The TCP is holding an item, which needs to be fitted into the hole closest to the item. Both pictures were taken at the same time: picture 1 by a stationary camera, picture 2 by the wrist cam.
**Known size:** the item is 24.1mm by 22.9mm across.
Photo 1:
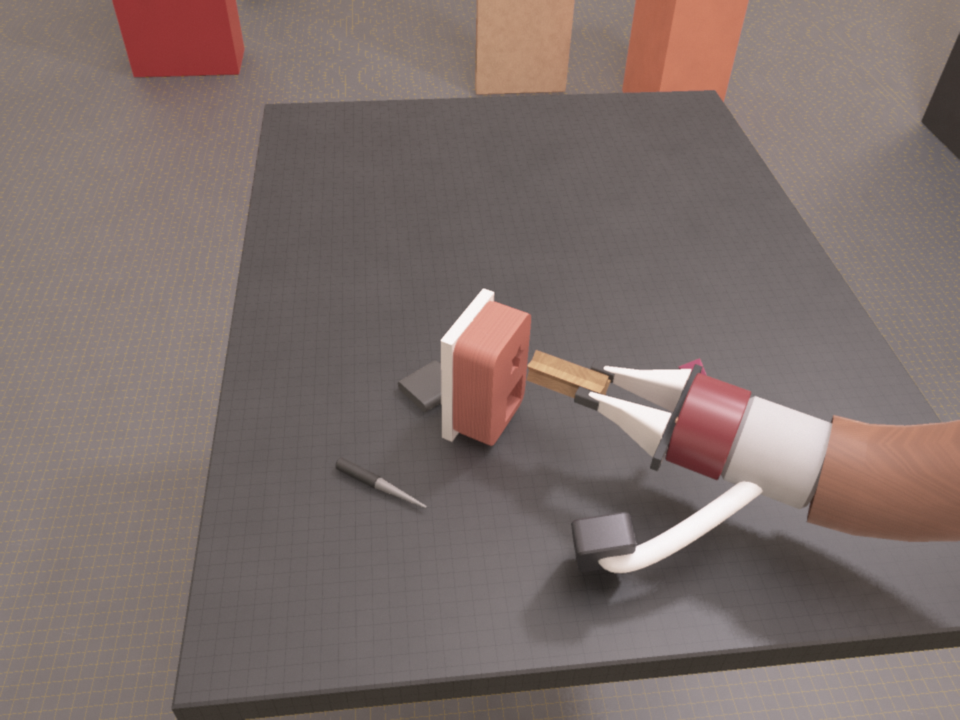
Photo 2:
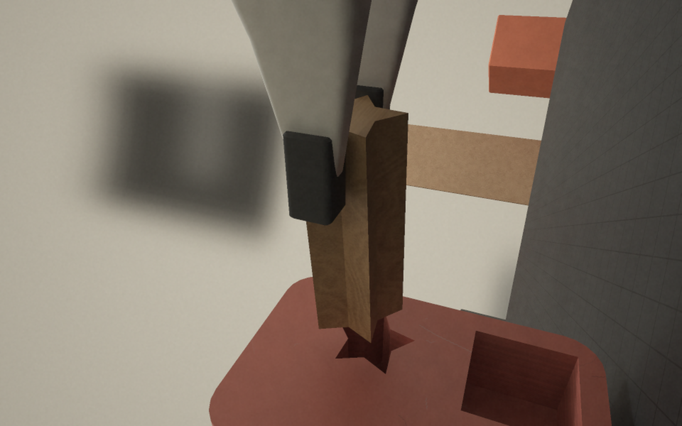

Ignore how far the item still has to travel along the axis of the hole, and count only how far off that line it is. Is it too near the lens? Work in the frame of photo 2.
Yes
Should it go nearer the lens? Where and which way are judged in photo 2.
No
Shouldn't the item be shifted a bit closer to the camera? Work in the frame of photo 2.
No
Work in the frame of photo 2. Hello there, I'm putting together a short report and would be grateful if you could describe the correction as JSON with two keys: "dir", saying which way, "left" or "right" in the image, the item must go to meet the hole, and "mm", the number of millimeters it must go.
{"dir": "right", "mm": 4}
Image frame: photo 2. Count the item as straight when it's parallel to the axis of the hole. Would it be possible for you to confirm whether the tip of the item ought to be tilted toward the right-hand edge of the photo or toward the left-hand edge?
It ought to be tilted toward the left-hand edge.
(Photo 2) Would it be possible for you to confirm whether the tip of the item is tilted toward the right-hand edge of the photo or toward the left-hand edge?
It is tilted toward the right-hand edge.
